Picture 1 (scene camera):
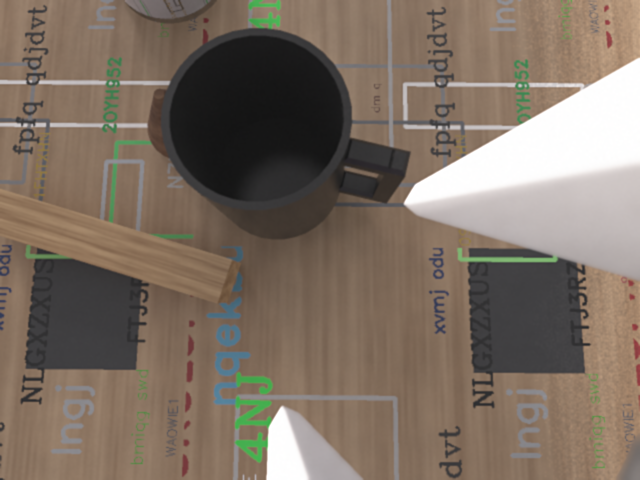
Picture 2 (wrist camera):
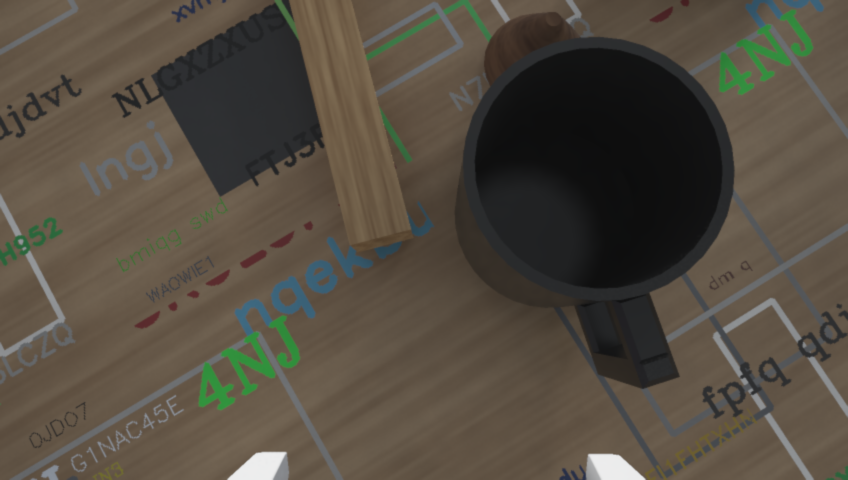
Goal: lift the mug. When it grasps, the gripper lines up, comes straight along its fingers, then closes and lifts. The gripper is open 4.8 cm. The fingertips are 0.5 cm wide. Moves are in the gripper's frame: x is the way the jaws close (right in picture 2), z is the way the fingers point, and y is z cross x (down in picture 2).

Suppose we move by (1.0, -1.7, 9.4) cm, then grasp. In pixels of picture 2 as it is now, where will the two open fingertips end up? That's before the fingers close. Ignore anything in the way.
(389, 183) and (557, 182)

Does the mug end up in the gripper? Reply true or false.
false

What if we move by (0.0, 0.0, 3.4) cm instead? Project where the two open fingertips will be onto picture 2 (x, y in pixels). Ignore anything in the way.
(322, 348) and (551, 349)

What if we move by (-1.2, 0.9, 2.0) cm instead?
(252, 425) and (498, 426)
